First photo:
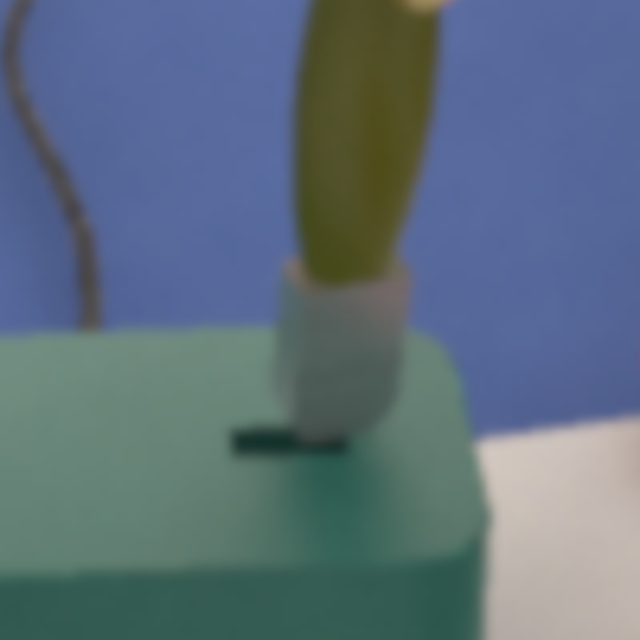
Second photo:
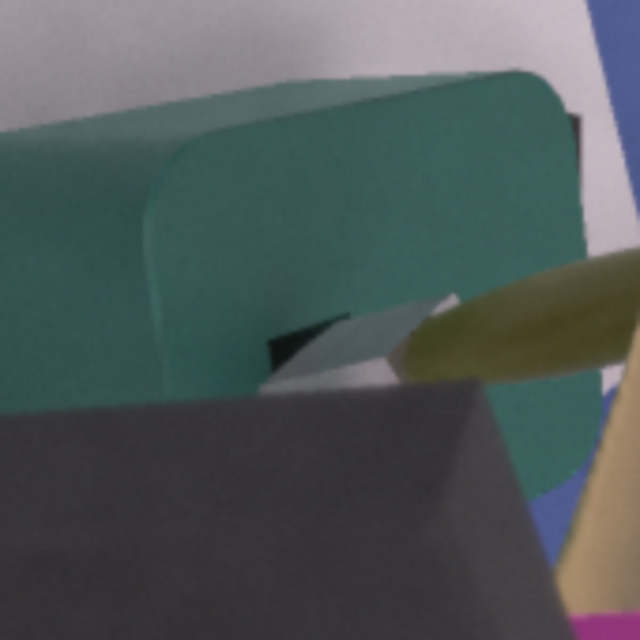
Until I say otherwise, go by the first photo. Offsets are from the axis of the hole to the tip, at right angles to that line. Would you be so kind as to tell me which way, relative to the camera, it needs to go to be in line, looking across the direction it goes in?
Toward the camera
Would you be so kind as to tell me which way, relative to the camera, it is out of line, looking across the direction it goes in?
Away from the camera
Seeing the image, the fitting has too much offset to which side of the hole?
The right
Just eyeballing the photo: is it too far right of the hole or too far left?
It's too far right.
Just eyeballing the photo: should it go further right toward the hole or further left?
It should go further left.
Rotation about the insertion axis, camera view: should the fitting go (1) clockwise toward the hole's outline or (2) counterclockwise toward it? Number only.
1
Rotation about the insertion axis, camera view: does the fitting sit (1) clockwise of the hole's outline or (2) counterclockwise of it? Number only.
2
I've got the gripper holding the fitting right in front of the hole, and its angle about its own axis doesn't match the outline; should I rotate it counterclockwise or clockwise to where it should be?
Rotate it 18° clockwise.
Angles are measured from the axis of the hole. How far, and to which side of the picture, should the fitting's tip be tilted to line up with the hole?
4° to the right
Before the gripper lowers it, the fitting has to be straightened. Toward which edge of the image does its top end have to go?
Left
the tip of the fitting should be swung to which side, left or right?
right
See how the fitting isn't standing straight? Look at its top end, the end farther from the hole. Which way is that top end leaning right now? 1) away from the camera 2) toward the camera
2
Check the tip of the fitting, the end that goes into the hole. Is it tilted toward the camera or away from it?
Away from it
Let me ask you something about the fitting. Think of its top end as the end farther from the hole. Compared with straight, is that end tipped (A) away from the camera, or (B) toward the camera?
B
